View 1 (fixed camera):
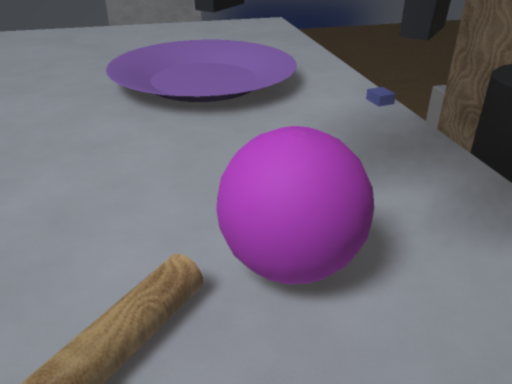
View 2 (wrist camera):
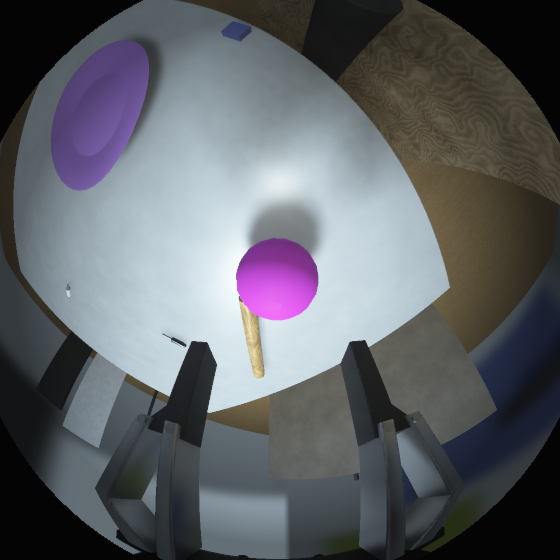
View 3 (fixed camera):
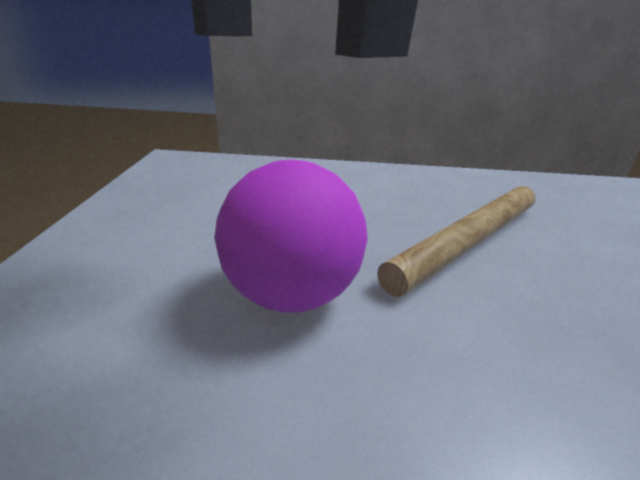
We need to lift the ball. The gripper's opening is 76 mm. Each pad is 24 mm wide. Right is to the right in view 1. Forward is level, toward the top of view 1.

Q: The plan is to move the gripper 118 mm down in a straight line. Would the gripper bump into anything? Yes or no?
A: Yes
